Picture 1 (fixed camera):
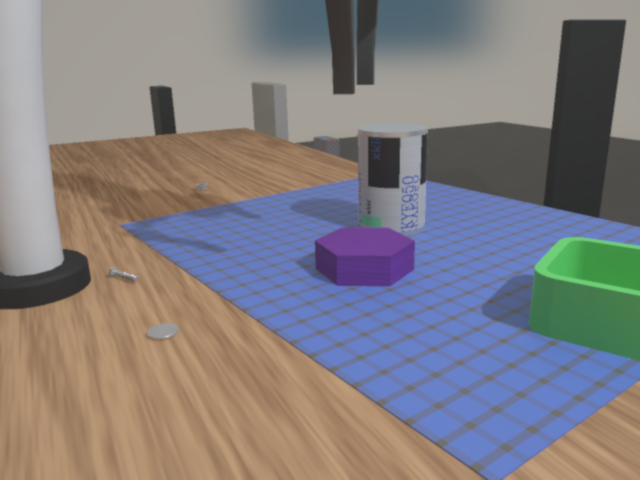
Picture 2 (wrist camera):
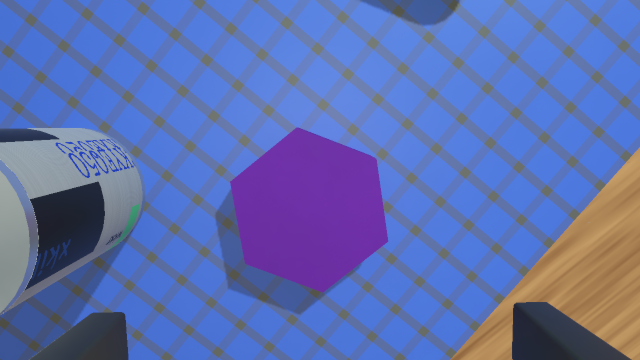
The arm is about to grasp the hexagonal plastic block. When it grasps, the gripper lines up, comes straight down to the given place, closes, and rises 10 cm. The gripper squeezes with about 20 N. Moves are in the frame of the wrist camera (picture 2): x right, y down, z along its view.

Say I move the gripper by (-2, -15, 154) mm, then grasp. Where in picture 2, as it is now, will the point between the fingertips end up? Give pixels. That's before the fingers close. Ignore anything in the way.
(315, 220)

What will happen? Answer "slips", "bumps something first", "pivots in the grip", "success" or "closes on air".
success

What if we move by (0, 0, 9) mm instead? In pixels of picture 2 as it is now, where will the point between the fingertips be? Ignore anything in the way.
(320, 325)

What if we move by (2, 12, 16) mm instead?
(328, 359)

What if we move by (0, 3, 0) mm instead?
(320, 347)

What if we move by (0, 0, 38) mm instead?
(320, 297)
